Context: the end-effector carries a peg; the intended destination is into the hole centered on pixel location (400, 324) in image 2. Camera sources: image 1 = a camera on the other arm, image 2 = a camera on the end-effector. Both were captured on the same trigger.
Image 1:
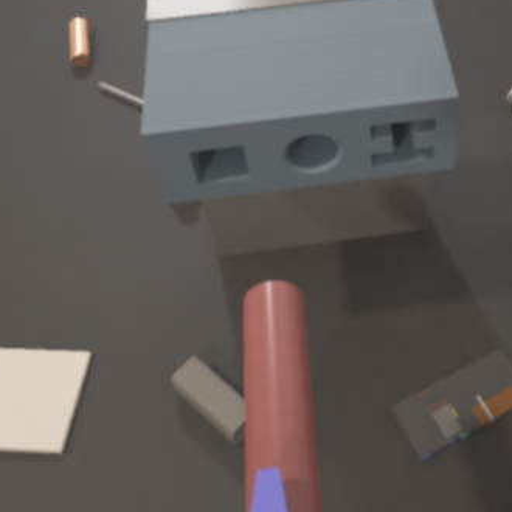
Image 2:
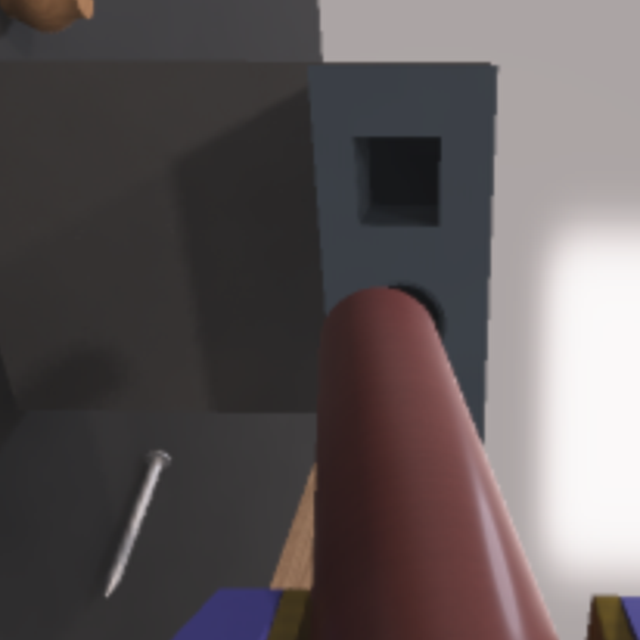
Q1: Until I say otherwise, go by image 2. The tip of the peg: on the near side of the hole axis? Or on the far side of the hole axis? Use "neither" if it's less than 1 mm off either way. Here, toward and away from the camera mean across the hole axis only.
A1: Near side
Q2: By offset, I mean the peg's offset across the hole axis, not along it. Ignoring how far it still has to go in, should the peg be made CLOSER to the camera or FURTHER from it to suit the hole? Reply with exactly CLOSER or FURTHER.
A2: FURTHER
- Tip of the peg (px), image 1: [273, 301]
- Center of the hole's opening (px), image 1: [312, 154]
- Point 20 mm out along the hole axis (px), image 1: [317, 200]
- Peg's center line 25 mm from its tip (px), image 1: [277, 370]
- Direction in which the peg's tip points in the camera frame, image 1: [-0.13, -0.59, 0.79]
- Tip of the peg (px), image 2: [378, 344]
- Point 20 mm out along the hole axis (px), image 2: [393, 355]
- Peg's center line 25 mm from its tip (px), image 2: [391, 417]
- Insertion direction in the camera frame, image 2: [0.03, -0.46, 0.89]
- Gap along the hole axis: 56.7 mm
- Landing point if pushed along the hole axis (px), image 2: [404, 256]
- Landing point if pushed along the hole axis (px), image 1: [265, 158]
